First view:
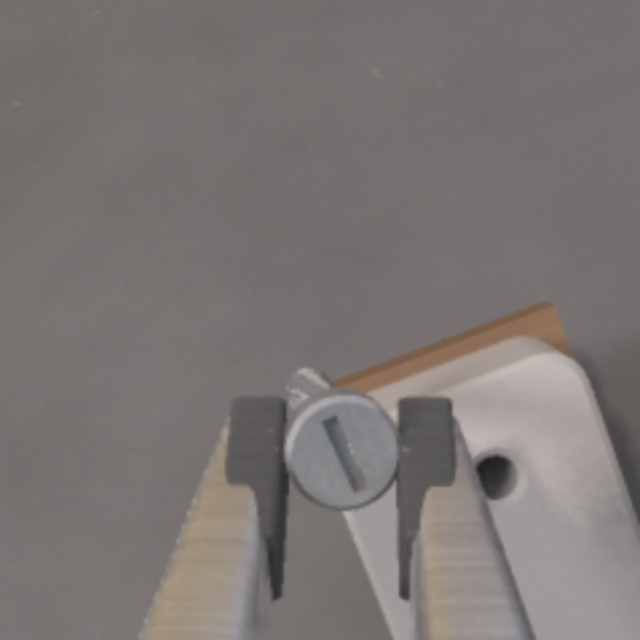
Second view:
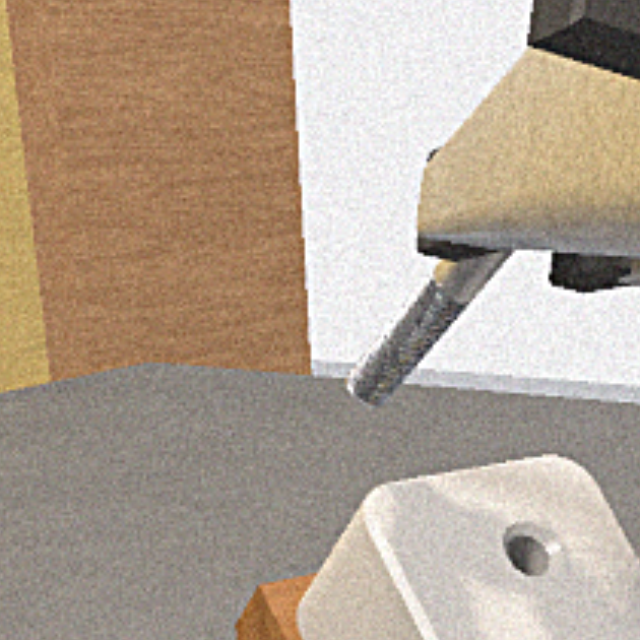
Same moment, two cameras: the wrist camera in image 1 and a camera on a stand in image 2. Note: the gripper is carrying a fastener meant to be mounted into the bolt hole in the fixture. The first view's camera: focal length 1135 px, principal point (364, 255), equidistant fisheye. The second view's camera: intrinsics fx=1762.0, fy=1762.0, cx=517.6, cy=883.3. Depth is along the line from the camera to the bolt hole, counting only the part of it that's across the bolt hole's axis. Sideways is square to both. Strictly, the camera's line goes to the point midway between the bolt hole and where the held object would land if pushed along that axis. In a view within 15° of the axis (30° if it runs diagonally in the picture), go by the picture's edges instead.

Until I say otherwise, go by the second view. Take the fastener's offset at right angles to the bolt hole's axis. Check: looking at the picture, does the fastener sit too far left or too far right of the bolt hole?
Too far left
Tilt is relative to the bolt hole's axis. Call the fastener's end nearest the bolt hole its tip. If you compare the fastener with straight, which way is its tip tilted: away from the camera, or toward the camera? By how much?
Toward the camera, 3.7 degrees
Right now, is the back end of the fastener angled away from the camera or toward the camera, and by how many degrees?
Away from the camera, 3.7 degrees
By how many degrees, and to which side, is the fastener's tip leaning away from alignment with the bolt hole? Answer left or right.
6.8 degrees, left
